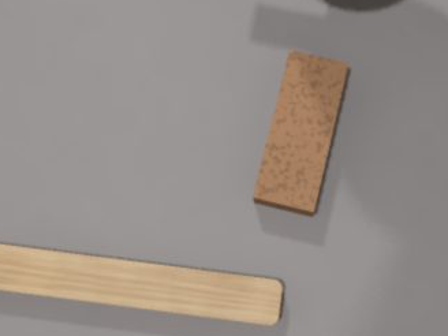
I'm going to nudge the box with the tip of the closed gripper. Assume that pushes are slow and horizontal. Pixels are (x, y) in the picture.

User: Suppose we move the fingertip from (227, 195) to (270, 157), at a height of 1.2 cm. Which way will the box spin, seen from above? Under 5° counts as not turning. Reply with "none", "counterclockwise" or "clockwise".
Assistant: counterclockwise
